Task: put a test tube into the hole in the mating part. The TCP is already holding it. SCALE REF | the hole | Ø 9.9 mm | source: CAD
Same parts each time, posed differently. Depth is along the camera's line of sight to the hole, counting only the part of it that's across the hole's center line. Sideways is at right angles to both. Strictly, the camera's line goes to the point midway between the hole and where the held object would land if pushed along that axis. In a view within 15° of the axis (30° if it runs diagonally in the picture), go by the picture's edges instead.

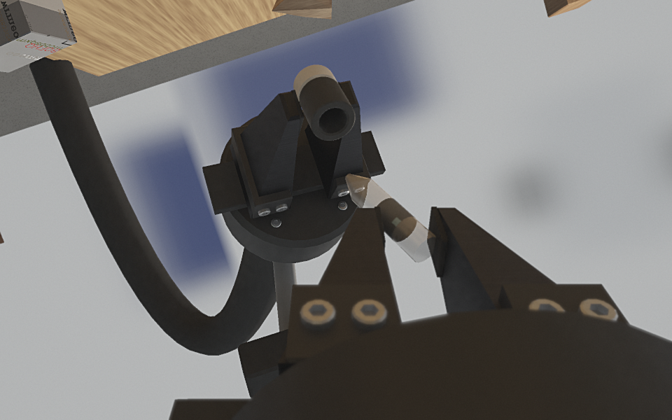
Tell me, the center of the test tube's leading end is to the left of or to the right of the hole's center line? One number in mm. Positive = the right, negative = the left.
-3.8

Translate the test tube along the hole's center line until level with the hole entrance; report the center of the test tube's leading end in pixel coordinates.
(322, 124)

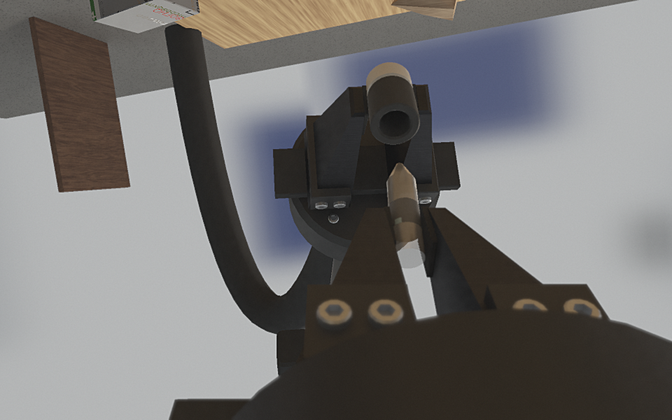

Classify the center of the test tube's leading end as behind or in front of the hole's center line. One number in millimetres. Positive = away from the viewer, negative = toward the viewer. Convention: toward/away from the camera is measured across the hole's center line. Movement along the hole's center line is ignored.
4.0

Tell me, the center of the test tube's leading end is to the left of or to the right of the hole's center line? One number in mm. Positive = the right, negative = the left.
-0.6

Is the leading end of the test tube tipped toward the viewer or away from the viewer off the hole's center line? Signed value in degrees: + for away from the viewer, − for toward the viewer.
-3

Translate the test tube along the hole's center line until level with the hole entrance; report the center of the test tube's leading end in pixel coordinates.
(394, 135)

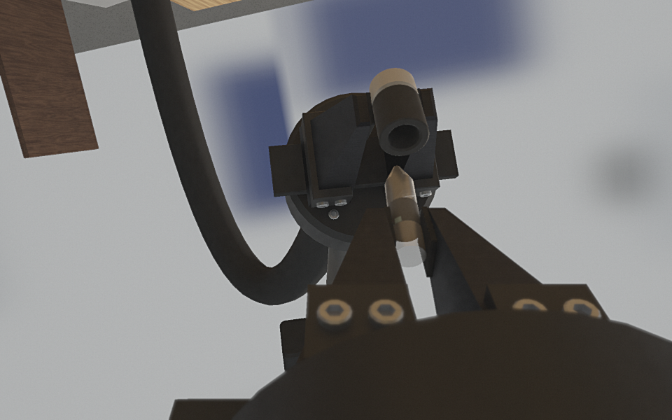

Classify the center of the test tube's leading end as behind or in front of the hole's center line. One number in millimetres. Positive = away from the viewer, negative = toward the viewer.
1.9

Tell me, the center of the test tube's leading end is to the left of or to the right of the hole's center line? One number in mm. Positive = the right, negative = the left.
-4.3

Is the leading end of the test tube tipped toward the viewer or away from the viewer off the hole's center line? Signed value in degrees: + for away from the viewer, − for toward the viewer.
7

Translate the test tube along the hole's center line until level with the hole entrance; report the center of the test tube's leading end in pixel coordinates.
(391, 145)

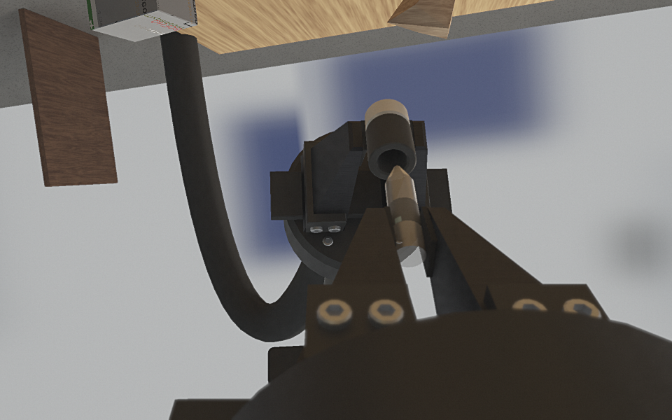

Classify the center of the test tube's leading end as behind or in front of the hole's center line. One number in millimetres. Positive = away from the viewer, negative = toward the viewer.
-6.4

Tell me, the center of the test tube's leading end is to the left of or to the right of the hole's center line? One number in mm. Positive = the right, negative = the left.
1.2

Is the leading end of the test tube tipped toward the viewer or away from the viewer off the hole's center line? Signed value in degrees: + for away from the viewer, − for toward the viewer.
0

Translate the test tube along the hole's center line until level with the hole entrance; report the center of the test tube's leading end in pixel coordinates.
(393, 146)

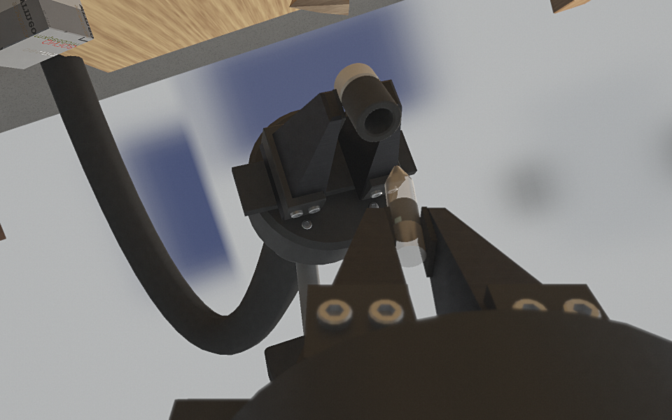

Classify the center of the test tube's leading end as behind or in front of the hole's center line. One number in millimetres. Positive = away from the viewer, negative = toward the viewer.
1.5

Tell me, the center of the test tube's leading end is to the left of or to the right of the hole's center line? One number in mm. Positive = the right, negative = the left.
-2.9

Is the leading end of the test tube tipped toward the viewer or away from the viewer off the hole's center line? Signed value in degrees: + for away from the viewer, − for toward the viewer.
8

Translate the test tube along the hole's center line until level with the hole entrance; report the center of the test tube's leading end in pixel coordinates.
(373, 130)

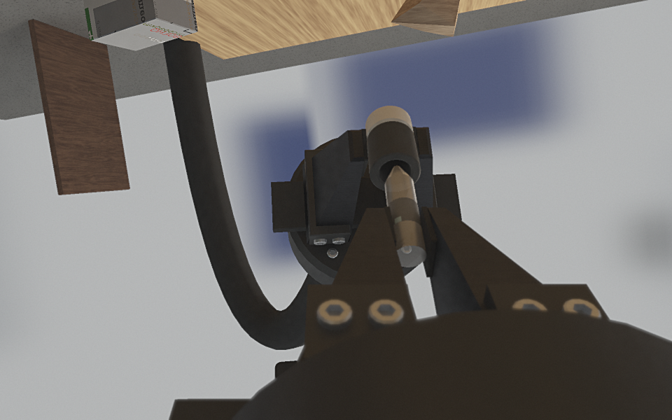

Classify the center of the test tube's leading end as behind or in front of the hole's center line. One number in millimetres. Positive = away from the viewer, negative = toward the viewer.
-3.0

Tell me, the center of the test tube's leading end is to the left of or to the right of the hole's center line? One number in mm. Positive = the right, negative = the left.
0.6

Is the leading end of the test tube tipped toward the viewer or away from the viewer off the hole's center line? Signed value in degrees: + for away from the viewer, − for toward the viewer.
0

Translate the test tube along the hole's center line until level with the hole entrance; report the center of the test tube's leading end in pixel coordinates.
(396, 165)

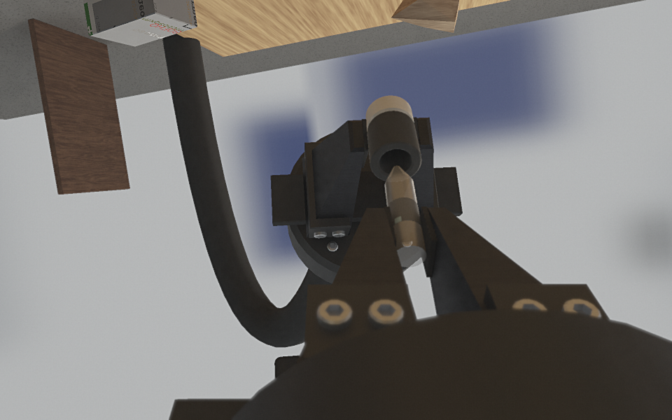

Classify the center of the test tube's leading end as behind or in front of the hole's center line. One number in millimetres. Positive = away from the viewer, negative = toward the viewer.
0.0

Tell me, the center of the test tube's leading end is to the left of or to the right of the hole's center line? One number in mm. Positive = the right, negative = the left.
0.0

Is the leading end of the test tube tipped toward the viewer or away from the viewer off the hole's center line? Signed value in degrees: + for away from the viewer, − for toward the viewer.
0

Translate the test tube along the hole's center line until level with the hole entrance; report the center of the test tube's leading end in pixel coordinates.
(395, 163)

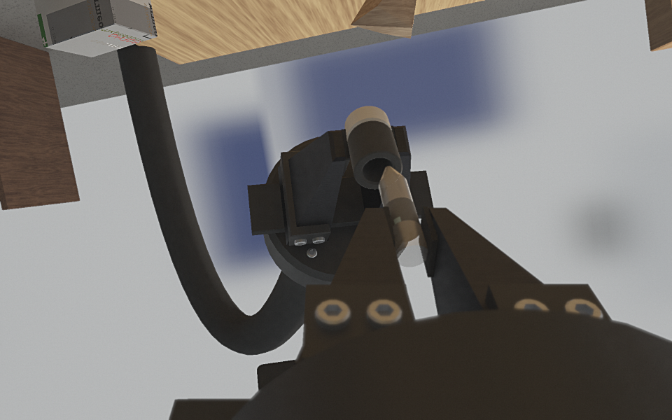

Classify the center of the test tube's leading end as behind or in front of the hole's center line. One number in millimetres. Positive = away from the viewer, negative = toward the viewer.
-5.2

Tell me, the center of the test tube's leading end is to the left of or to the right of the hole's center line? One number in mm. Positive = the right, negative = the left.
3.2

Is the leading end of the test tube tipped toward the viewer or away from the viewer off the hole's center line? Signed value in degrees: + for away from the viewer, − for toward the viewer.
0

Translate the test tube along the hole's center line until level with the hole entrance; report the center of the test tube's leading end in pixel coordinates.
(384, 156)
